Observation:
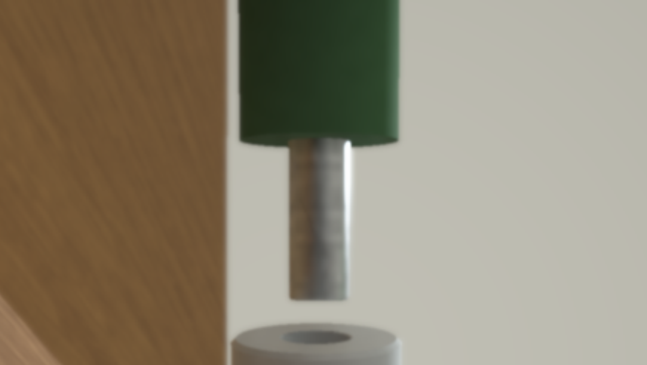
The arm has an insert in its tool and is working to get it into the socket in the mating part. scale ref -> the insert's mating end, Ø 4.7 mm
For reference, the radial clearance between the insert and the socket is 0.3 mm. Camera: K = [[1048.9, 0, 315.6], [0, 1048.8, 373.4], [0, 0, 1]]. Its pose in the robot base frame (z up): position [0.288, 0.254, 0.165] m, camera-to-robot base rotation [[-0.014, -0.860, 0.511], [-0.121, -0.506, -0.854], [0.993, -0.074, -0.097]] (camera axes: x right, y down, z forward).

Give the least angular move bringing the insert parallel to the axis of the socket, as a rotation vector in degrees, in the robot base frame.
[0, -1, 6]
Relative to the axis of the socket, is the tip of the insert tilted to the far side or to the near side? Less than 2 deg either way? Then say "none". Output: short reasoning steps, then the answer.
If it were straight, the insert would be seen about 81° from end-on
It's seen about 87° from end-on
Its tail end leans 87 - 81 = 6° to the far side, so its tip points to the near side
Answer: near side
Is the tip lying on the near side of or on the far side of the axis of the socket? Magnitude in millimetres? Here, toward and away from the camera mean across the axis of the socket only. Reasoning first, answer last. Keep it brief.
Tip at (319, 299), socket at (316, 337)
Gap along the axis ≈ 2.5 mm
Pushed straight in, it lands at (318, 331)
Its miss has a component of 6.0 px to the far side
Scale that way ≈ 2.41 px/mm
Offset = 6.0 / 2.41 = 2.5 mm
Answer: far side, 2.5 mm
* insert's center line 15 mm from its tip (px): (318, 105)
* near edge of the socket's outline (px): (316, 344)
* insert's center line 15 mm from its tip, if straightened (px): (319, 103)
